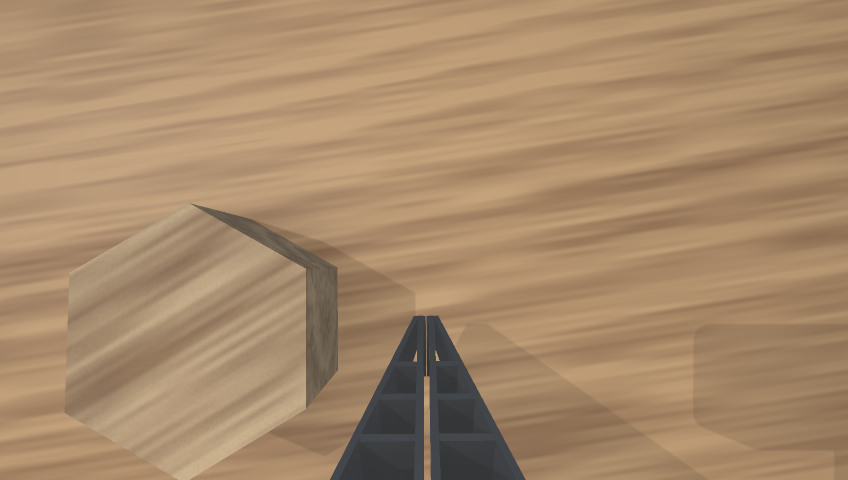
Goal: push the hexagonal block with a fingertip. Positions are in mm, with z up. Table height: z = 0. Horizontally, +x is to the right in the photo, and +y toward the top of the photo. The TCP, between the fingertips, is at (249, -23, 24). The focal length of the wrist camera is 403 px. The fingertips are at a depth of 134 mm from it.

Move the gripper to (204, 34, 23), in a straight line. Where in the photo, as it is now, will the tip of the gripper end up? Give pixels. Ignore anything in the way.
(296, 159)

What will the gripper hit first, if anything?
The hexagonal block
